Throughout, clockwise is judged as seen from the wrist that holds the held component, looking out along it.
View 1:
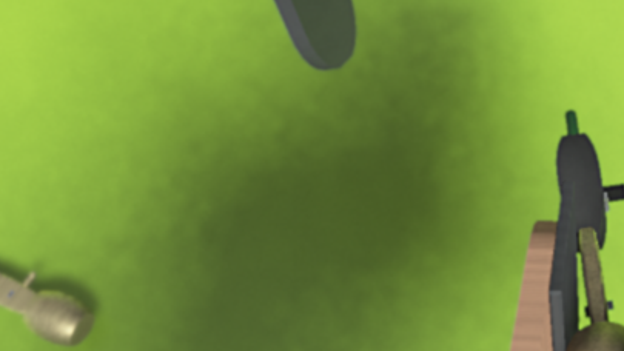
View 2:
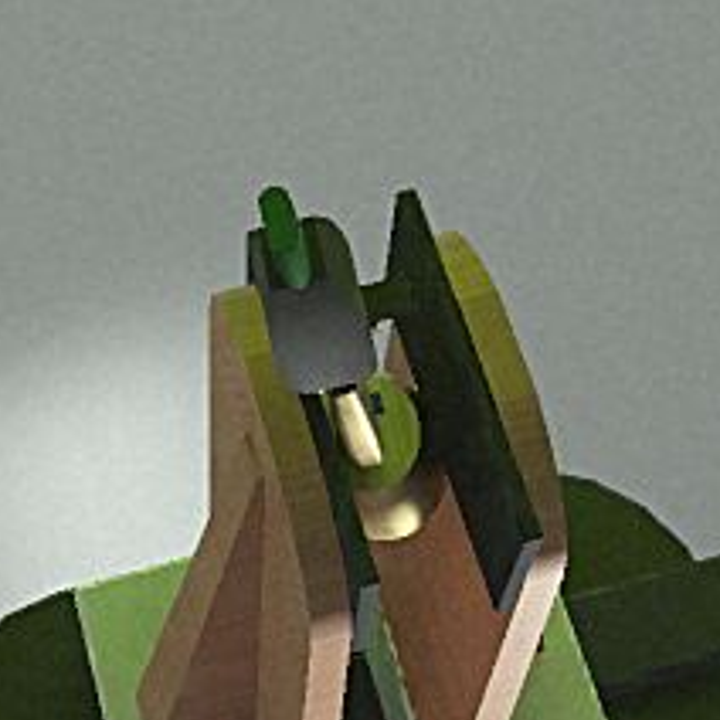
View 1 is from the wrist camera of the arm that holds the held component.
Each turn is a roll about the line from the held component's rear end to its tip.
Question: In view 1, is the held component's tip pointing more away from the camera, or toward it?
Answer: Away
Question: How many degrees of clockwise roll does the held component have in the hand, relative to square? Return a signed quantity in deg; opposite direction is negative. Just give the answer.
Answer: -5
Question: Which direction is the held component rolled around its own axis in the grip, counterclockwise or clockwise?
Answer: Counterclockwise
